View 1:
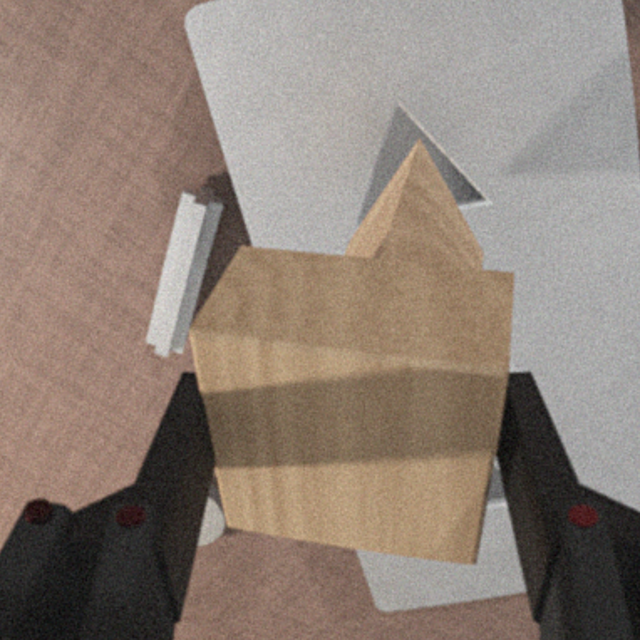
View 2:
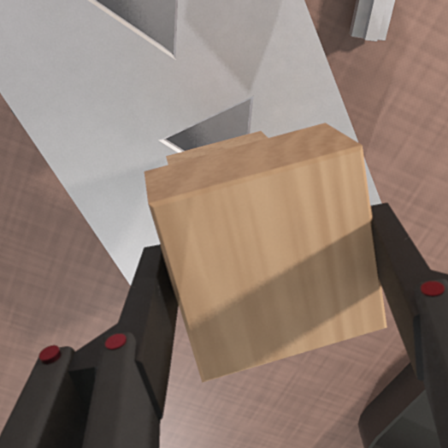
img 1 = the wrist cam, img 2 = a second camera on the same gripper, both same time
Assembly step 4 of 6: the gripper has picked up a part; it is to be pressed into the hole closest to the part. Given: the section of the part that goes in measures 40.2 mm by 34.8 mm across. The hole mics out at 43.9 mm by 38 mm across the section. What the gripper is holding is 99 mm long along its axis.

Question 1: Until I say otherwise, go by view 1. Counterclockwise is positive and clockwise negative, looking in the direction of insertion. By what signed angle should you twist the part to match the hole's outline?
+13°

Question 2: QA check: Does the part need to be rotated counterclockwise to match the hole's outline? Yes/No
Yes

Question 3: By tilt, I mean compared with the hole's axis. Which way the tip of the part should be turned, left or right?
It should be turned to the left.

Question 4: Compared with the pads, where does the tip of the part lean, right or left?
Right

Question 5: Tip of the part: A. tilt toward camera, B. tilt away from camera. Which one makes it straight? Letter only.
B

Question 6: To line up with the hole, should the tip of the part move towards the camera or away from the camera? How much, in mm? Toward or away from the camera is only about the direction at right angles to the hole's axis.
1 mm away
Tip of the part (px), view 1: (417, 212)
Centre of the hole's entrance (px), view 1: (414, 179)
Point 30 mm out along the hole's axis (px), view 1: (418, 216)
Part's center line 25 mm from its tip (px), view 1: (404, 257)
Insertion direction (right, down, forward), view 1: [0.03, -0.48, 0.88]
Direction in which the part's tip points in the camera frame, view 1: [0.20, -0.55, 0.81]
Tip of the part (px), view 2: (220, 169)
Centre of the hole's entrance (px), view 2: (218, 144)
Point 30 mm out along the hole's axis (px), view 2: (219, 170)
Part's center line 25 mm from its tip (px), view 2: (230, 187)
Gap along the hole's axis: 28 mm
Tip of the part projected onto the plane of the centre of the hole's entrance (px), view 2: (219, 145)
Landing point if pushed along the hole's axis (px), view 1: (414, 177)
